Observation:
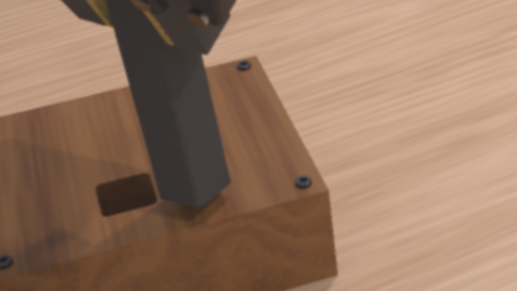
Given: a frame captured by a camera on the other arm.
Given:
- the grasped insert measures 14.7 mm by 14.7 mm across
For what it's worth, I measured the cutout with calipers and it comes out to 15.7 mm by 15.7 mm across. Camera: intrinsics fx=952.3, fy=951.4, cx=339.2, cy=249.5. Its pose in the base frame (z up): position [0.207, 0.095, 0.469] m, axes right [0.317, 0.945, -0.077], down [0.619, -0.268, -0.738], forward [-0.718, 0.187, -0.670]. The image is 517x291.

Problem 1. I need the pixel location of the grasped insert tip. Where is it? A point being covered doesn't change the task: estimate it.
(195, 189)
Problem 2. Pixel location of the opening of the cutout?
(125, 194)
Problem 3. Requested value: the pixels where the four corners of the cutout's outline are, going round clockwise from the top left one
(94, 185), (148, 171), (158, 203), (101, 218)
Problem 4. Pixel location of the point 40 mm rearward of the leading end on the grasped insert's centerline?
(160, 50)
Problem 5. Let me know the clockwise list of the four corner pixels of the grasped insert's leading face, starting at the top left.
(157, 198), (192, 172), (233, 181), (199, 208)
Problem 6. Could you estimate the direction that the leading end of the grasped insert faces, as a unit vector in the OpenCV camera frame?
[0.13, 0.82, 0.55]
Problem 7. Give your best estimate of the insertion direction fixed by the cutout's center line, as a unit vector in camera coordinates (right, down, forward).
[0.08, 0.74, 0.67]
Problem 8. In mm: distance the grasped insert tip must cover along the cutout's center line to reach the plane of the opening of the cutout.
4 mm
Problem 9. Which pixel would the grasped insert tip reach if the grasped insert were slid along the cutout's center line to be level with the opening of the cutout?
(198, 200)
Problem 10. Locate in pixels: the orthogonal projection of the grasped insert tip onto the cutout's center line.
(122, 183)
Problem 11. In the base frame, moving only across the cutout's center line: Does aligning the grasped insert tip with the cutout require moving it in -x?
yes
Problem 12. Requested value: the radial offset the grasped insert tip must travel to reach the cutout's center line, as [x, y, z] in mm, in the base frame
[-11.1, -18.2, 0.0]
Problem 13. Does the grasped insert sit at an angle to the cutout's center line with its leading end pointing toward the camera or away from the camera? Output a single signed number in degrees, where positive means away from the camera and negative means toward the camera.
-9
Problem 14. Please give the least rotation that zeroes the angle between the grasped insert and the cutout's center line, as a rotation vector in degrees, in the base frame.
[-1, 9, 0]
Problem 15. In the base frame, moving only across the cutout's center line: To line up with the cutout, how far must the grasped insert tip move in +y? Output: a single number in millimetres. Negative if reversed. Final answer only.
-18
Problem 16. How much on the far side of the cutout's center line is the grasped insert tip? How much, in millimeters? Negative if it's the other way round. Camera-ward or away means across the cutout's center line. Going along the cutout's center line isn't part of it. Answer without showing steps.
-11
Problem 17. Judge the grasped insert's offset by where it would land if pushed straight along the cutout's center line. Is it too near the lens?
Yes
